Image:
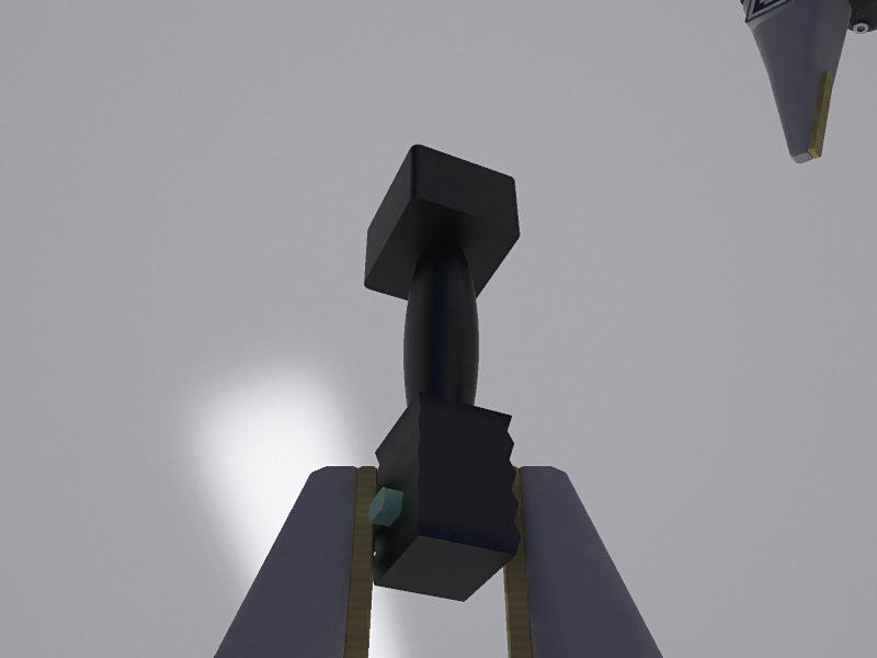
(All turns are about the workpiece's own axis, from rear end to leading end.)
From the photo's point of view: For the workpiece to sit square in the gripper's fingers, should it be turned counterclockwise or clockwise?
Counterclockwise

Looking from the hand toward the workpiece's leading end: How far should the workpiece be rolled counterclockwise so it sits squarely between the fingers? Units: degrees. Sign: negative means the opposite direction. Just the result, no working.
24.0

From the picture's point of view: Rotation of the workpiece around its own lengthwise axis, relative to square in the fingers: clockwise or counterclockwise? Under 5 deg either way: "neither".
Clockwise

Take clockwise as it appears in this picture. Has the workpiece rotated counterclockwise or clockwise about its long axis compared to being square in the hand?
Clockwise
